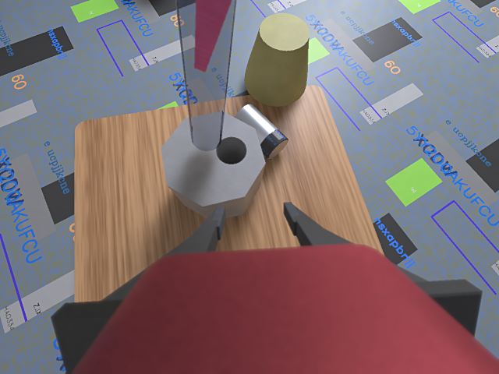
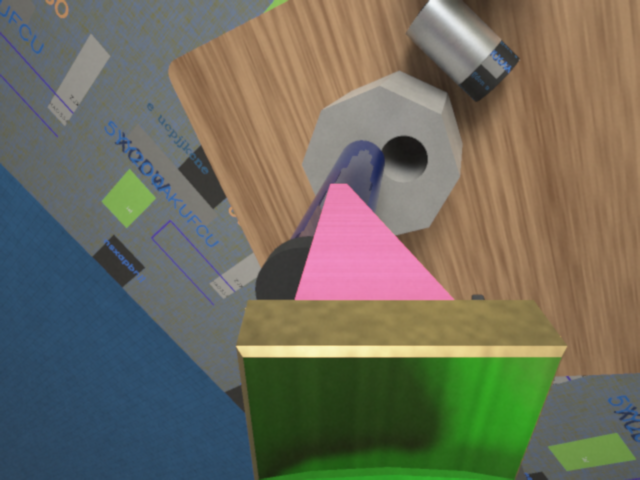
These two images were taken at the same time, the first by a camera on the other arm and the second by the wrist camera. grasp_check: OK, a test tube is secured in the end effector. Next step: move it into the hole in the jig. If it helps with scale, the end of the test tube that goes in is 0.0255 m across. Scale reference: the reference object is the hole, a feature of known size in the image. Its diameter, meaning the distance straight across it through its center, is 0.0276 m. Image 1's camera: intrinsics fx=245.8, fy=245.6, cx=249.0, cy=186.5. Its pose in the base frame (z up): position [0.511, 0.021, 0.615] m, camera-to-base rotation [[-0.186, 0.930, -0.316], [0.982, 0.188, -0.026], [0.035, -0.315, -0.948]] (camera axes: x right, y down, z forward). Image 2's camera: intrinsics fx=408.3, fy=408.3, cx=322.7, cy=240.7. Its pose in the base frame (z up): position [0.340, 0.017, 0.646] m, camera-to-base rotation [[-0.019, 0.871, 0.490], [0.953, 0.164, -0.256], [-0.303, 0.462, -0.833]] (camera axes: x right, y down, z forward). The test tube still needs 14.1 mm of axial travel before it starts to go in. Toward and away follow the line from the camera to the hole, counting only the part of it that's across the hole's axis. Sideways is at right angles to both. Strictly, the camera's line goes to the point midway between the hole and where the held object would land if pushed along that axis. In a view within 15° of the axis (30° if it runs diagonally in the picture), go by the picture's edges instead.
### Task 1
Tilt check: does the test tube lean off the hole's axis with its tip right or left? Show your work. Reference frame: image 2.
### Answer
Tip at (362, 162)
30 mm back along its center line: (355, 179)
If it were straight, that would be at (348, 181)
The difference has a component of 5.3 px right
At about 2.02 px/mm, that's 5.3 / 2.02 = 2.6 mm
Its rear end leans asin(2.6 / 30) = 5° that way, so its tip points left
Answer: left
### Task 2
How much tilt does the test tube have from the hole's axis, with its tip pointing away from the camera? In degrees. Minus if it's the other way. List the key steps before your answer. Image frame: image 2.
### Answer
If it were straight, the test tube would be seen about 22° from end-on
It's seen about 16° from end-on
Its rear end leans 22 - 16 = 6° towards the camera, so its tip points away from the camera
Answer: 6
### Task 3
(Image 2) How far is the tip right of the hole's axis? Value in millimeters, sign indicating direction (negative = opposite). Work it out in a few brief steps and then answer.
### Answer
Tip at (362, 162), hole at (403, 159)
Gap along the axis ≈ 14.1 mm
Pushed straight in, it lands at (367, 155)
Its miss has a component of 32.8 px left
Scale that way ≈ 1.72 px/mm
Offset = 32.8 / 1.72 = 19.1 mm
Answer: -19.1
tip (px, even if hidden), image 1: (206, 138)
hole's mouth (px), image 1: (231, 150)
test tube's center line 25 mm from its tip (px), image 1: (206, 121)
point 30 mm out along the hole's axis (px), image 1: (230, 133)
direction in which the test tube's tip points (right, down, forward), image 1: [-0.16, 0.33, 0.93]
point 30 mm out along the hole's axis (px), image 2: (395, 176)
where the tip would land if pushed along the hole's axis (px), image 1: (208, 146)
